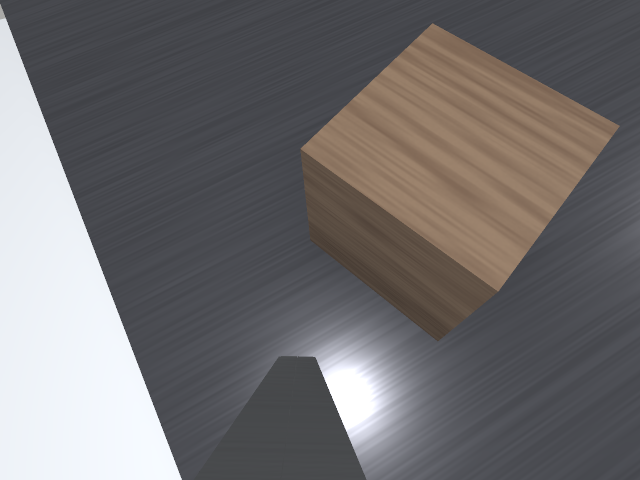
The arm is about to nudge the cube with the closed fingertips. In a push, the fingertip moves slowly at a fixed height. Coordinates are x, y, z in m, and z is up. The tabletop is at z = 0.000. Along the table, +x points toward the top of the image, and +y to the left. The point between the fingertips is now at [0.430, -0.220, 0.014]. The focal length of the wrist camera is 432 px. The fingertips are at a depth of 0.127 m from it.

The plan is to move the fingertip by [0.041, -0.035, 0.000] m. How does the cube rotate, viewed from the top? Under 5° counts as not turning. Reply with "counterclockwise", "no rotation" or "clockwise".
no rotation

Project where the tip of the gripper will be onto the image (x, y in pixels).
[405, 237]
